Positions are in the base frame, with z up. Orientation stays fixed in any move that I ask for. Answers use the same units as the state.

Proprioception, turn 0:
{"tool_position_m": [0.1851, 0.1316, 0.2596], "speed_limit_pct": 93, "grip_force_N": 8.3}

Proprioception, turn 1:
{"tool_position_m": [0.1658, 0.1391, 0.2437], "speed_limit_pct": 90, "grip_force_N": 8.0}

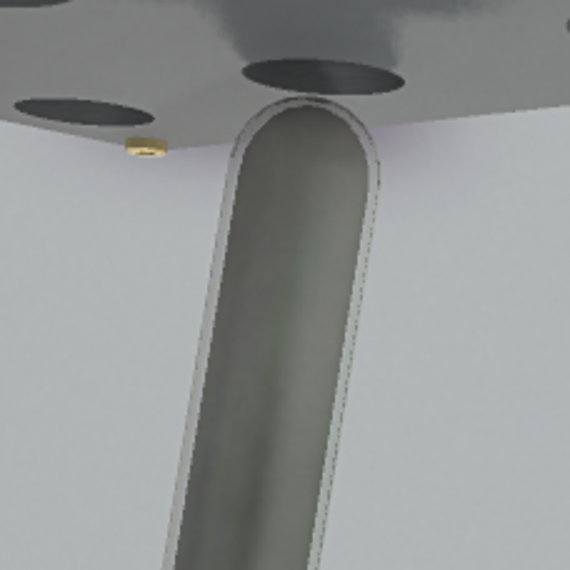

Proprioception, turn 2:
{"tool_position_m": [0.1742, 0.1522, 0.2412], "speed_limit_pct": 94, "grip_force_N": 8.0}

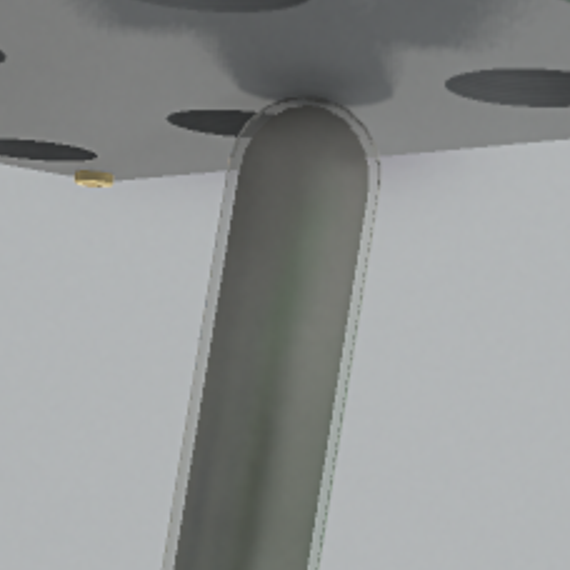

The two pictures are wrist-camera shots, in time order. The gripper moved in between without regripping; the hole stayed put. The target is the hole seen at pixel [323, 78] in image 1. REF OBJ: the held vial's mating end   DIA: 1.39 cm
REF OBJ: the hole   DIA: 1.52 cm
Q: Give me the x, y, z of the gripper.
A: [0.1742, 0.1522, 0.2412]

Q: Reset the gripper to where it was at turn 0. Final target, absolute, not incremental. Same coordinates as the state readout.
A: [0.1851, 0.1316, 0.2596]
